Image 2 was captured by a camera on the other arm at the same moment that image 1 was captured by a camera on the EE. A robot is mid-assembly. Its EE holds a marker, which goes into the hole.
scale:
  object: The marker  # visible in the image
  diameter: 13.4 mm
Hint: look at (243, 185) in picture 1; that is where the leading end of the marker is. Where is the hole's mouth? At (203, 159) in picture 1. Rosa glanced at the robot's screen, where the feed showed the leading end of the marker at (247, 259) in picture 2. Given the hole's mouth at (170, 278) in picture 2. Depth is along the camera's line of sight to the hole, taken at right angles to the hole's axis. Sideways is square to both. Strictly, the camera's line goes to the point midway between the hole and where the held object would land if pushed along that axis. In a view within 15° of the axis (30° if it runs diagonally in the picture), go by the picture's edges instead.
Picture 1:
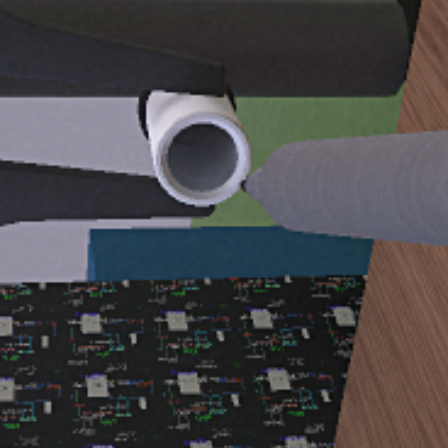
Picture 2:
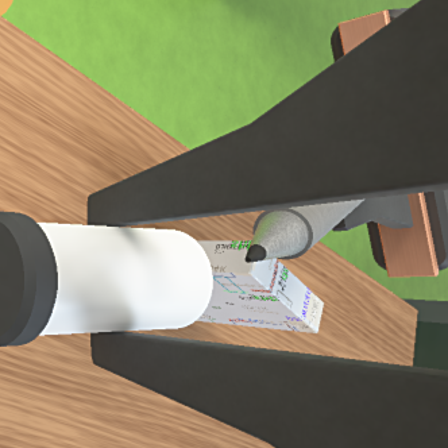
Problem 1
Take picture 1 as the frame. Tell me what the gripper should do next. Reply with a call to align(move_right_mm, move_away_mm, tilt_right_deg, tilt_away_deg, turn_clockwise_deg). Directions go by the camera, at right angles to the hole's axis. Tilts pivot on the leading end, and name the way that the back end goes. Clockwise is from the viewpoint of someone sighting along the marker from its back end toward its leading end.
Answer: align(-5.1, 2.3, -19, 11, 0)
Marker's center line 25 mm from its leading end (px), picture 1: (304, 186)
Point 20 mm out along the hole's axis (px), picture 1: (213, 190)
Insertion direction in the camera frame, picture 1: [-0.07, -0.21, 0.98]
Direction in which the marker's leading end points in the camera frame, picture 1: [-0.31, 0.08, 0.95]
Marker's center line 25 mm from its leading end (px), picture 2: (283, 232)
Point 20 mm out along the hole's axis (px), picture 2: (235, 278)
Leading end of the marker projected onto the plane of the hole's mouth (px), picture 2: (154, 257)
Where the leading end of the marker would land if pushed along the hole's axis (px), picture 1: (223, 139)
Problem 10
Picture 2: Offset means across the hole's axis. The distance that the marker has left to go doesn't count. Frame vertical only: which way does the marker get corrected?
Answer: Toward the bottom
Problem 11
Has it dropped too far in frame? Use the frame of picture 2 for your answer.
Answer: No
